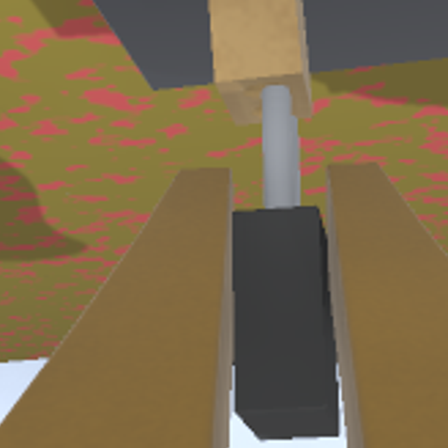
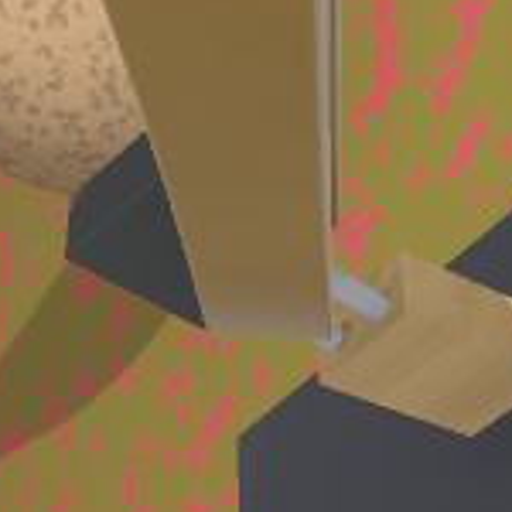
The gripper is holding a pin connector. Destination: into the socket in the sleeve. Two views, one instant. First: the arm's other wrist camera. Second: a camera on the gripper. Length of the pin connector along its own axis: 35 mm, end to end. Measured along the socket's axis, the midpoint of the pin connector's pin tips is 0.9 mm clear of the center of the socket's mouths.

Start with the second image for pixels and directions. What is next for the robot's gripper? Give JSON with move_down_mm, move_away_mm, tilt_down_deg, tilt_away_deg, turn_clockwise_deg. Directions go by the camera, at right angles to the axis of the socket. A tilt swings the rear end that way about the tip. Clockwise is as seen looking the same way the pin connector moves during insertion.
{"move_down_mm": -0.7, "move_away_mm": 1.4, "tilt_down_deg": 7, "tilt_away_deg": 4, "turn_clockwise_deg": 1}

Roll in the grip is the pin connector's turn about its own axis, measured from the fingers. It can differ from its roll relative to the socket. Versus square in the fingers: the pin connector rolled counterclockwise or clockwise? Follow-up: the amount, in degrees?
6° counterclockwise
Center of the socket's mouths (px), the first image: (267, 100)
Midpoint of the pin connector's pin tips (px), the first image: (280, 105)
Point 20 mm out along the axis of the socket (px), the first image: (281, 275)
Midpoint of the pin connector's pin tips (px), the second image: (356, 323)
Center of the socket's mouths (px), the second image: (359, 318)
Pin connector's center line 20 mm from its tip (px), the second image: (227, 250)
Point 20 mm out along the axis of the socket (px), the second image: (217, 263)
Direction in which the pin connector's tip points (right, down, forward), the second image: [0.68, 0.35, 0.65]
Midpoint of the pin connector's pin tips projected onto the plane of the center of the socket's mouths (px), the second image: (362, 325)
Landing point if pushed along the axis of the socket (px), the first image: (279, 98)
